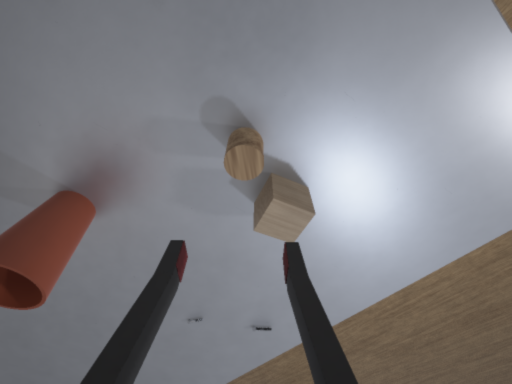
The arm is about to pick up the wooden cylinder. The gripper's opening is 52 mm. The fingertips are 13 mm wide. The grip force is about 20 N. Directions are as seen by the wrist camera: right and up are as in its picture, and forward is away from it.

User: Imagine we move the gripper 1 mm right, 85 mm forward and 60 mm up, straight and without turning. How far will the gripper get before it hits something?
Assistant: All the way
